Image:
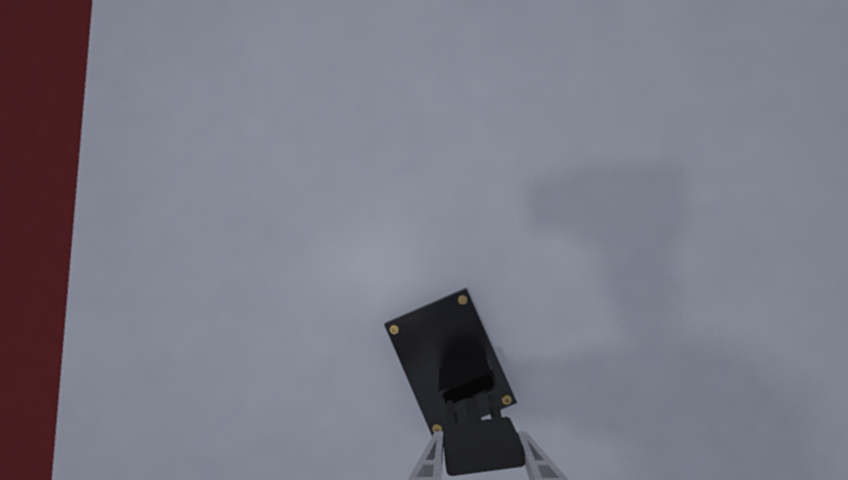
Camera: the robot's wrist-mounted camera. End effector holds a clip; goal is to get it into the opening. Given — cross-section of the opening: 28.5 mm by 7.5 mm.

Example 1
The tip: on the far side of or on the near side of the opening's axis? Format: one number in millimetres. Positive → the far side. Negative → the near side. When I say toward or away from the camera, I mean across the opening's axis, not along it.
6.7

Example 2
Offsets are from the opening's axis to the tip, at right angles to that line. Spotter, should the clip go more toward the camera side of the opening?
Yes

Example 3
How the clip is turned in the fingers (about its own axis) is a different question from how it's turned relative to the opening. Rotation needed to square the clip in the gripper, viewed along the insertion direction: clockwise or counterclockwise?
Clockwise

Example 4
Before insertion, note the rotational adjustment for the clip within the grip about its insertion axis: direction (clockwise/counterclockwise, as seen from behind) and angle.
Clockwise, 5°

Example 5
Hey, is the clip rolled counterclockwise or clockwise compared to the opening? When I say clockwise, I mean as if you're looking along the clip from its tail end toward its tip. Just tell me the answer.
clockwise

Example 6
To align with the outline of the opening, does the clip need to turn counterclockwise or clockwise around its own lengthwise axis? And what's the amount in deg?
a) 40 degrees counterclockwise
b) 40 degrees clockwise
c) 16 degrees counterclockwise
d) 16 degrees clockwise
c

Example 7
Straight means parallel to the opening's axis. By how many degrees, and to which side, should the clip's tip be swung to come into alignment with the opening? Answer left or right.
3 degrees, right
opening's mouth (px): (468, 389)
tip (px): (470, 403)
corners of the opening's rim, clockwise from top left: (441, 393), (490, 373), (495, 386), (446, 406)
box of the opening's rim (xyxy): [441, 373, 495, 406]
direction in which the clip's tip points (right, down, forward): [0.01, 0.04, 1.00]
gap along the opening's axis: 1.6 mm
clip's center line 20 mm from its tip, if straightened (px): (474, 424)
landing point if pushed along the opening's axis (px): (470, 402)
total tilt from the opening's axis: 3 degrees
